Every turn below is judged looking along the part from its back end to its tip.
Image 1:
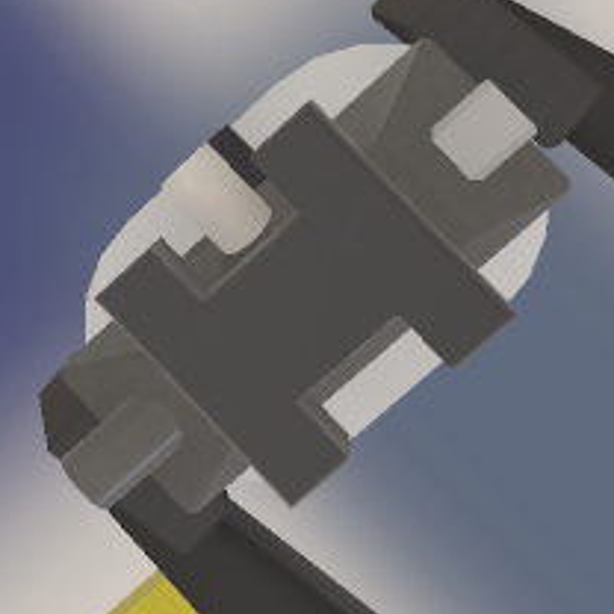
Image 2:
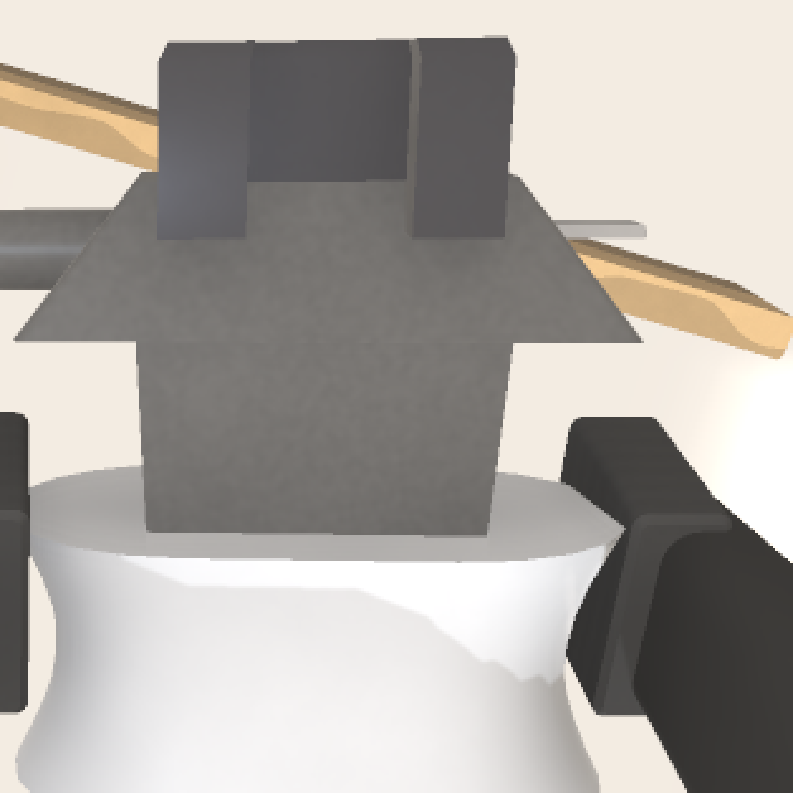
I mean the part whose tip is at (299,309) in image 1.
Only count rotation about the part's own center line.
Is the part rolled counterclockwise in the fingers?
Yes

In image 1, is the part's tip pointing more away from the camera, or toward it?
Toward
